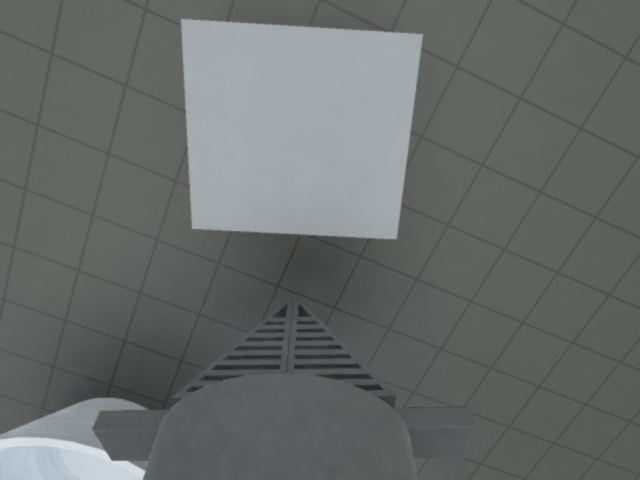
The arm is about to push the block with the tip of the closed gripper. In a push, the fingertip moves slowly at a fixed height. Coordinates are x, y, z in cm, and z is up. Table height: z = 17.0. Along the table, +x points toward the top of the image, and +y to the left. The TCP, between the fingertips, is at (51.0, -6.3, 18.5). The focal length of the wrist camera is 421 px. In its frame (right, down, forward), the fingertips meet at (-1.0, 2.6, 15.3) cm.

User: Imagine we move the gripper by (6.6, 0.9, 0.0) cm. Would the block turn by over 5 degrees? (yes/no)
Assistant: yes
